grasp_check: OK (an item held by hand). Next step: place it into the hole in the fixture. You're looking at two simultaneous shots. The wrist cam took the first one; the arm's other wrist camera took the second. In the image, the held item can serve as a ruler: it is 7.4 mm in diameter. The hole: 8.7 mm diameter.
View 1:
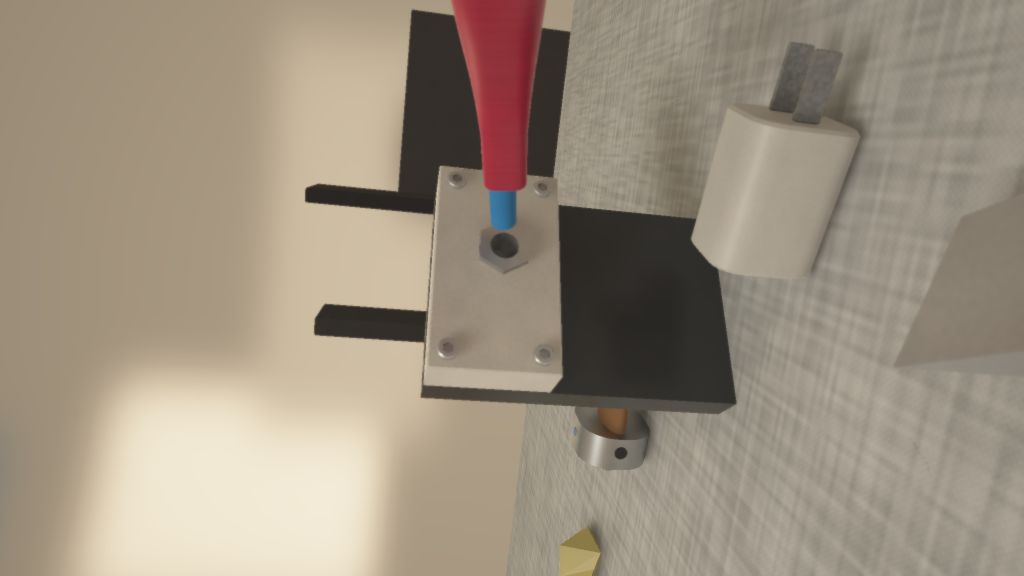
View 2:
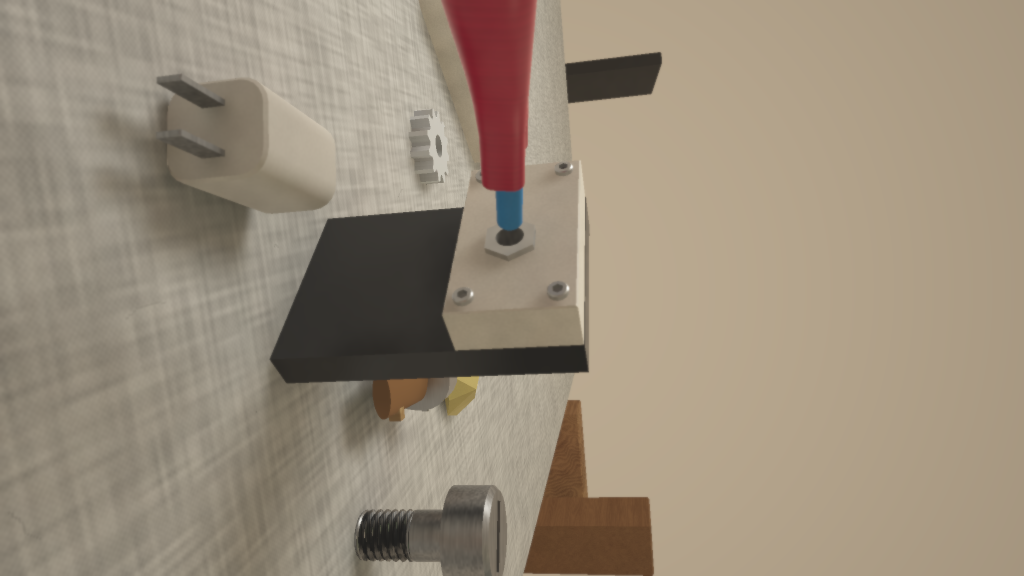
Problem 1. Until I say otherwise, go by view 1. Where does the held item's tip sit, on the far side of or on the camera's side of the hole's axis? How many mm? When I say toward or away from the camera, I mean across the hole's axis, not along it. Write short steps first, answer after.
View 1: tip at [503, 220], hole at [504, 245]
View 2: tip at [509, 220], hole at [509, 236]
Let g be the gap along the axis, d the offset away from view 1's camera, and s the offset to the right in view 1
s ≈ -2.6 mm
In view 1 it looks 6.7 mm out along the axis: 0.5 g + 0.87 d + 0.01 s = 6.7
In view 2 it looks 4.4 mm out along the axis: 0.76 g - 0.57 d + 0.31 s = 4.4
Solving: g = 8.8 mm, d = 2.7 mm
So: 2.7 mm to the far side
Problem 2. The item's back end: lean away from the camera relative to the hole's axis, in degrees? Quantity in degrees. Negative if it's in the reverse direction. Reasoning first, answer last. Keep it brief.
Tip at [503, 220]
10 mm back along its center line: [502, 196]
If it were straight, that would be at [509, 201]
The difference has a component of 3.3 px away from the camera
At about 3.06 px/mm, that's 3.3 / 3.06 = 1.1 mm
Its back end leans asin(1.1 / 10) = 6° that way, so its tip points towards the camera
So: 6
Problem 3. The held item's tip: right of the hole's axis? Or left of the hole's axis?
Left
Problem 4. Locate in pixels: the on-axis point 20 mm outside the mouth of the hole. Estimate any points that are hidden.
[516, 210]
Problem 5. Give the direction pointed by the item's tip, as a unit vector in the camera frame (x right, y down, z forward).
[0.01, 0.56, 0.83]
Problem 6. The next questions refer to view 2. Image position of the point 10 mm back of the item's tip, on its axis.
[509, 196]
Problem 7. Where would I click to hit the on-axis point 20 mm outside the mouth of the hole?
[497, 183]
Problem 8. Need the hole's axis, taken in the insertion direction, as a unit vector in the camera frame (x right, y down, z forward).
[0.17, 0.69, 0.71]
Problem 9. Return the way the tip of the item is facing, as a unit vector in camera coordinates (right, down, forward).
[0.01, 0.56, 0.83]
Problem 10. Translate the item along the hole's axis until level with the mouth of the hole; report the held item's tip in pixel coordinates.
[514, 243]
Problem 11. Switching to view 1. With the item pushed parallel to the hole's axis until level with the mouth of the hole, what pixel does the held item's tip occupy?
[498, 235]
